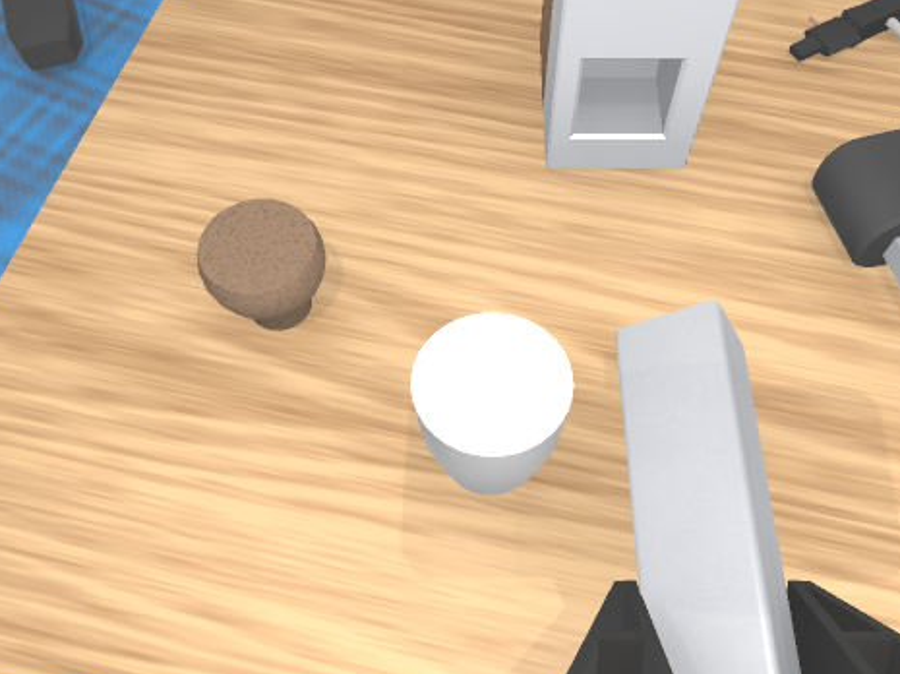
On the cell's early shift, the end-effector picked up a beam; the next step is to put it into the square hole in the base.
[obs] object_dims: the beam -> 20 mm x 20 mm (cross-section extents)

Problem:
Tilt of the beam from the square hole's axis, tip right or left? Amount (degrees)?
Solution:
1° left
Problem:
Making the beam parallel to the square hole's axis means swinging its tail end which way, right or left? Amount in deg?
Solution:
1° left
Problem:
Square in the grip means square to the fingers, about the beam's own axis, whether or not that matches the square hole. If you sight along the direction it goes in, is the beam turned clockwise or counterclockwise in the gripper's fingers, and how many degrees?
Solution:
Counterclockwise, 31 degrees
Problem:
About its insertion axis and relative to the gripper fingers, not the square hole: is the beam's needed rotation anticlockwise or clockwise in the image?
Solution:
clockwise
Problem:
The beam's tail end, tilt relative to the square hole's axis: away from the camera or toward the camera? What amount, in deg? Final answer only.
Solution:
2° toward
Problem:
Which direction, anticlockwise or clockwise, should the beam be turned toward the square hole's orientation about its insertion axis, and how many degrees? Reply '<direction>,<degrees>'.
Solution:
clockwise,31
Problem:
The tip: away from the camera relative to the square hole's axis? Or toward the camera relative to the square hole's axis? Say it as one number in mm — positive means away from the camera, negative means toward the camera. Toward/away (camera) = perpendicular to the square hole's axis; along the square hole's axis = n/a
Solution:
-2
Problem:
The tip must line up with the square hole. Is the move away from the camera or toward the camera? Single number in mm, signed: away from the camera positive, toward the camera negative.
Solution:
2
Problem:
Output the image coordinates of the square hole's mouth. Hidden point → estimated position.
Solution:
(625,101)
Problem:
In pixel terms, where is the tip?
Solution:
(680,340)
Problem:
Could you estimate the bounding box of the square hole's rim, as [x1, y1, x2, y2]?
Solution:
[573, 62, 683, 136]
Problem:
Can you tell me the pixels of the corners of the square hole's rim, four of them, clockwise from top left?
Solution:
(584,62), (683,62), (662,136), (573,136)
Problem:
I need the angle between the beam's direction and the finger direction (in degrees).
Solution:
42
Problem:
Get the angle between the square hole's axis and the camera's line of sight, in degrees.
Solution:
44
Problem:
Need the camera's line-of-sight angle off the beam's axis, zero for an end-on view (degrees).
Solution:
58
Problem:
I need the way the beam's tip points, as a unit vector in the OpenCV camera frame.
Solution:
[-0.01, -0.90, 0.44]
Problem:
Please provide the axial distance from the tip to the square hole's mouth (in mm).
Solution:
67
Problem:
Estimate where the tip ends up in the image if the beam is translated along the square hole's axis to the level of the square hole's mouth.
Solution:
(650,88)
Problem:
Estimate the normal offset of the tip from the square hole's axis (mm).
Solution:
6
